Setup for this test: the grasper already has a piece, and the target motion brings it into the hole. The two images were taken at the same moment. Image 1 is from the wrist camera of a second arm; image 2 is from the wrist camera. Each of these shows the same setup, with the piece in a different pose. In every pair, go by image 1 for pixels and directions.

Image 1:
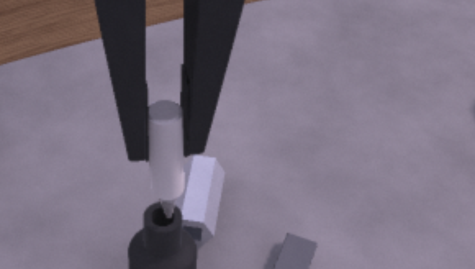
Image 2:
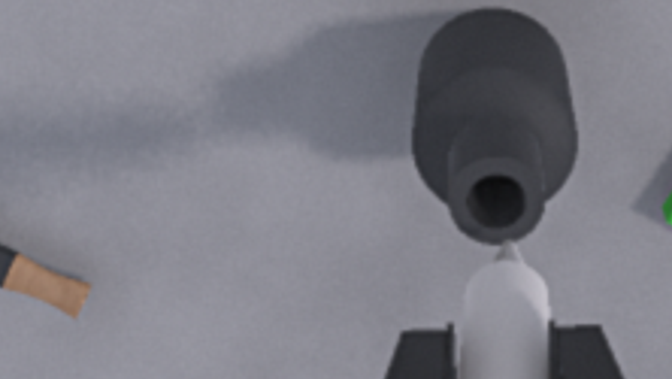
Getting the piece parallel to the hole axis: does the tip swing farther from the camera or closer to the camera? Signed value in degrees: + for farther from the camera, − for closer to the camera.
0
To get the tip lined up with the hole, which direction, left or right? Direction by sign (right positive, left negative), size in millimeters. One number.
-2.4
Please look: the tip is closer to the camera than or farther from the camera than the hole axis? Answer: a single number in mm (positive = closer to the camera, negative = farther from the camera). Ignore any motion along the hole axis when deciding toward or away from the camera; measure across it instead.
4.4

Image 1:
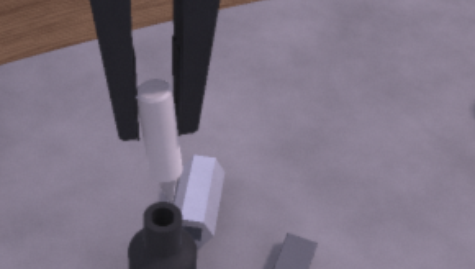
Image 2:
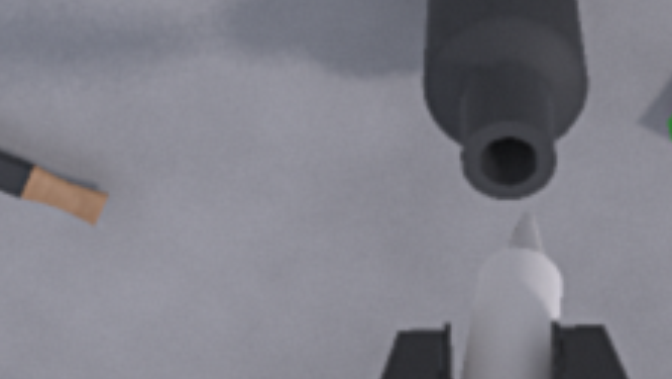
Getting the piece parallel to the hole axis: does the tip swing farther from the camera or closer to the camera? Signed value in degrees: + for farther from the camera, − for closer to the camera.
2
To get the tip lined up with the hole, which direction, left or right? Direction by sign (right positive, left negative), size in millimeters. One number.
-3.0
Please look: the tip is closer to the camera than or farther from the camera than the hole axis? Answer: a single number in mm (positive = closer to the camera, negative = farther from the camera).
1.8
